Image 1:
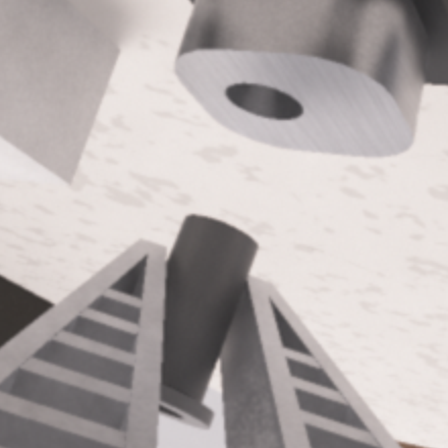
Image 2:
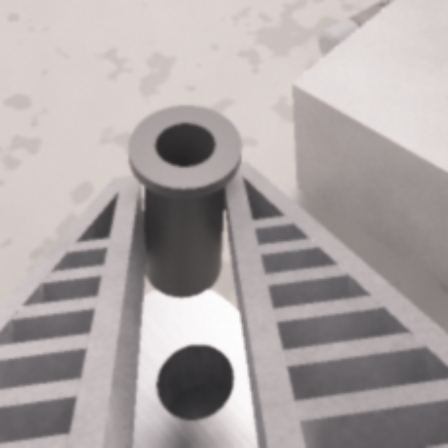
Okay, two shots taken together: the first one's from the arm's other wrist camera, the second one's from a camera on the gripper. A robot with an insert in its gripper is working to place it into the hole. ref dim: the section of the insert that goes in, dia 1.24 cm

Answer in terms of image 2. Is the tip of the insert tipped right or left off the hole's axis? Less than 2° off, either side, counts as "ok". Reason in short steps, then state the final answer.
Tip at [183, 264]
20 mm back along its center line: [184, 172]
If it were straight, that would be at [171, 173]
The difference has a component of 14.0 px right
At about 6.75 px/mm, that's 14.0 / 6.75 = 2.1 mm
Its back end leans asin(2.1 / 20) = 6° that way, so its tip points left
So: left
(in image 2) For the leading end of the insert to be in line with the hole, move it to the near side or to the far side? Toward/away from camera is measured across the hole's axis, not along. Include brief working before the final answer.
Image 2: tip at [183, 264], hole at [195, 380]
Image 1: tip at [221, 232], hole at [264, 102]
Let g be the gap along the axis, d the offset away from image 2's camera, and s the offset to the right in image 2
s ≈ 0.5 mm
In image 2 it looks 16.2 mm out along the axis: 0.55 g + 0.84 d = 16.2
In image 1 it looks 20.8 mm out along the axis: 0.93 g + 0.38 d - 0.03 s = 20.8
Solving: g = 19.8 mm, d = 6.3 mm
So: near side
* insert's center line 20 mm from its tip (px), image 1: [170, 365]
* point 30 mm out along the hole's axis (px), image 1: [212, 293]
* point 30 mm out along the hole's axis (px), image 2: [178, 255]
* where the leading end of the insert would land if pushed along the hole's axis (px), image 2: [194, 343]
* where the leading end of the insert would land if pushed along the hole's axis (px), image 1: [254, 114]
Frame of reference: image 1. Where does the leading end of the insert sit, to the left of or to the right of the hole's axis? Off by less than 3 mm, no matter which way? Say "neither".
neither
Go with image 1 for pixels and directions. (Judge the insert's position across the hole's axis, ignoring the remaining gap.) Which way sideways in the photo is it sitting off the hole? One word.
left
